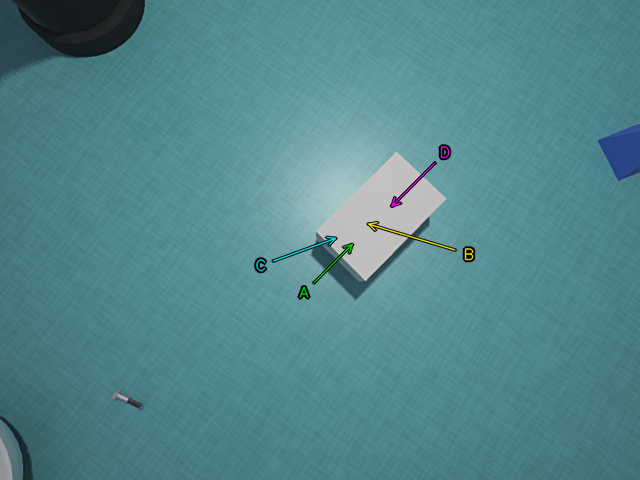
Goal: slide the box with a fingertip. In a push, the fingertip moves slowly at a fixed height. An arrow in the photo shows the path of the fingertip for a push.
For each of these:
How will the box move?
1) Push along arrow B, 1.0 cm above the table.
It slides along with almost no turn.
